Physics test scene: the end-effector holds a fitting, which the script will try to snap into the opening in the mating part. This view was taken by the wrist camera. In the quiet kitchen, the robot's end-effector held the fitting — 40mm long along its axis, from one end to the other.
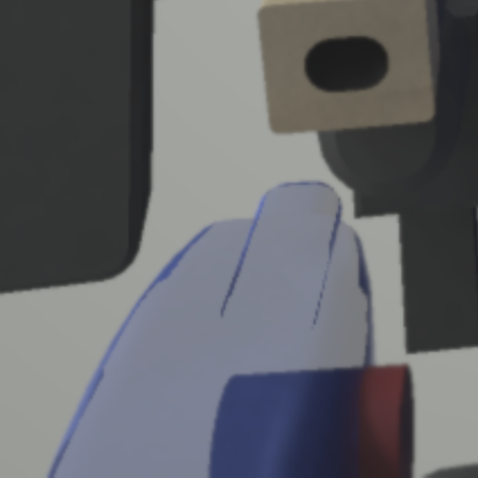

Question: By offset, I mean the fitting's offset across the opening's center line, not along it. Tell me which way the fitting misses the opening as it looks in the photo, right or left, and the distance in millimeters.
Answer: Left, 1 millimeter
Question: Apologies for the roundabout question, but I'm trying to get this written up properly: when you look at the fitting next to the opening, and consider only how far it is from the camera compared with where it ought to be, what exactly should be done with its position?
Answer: Move it closer to the camera
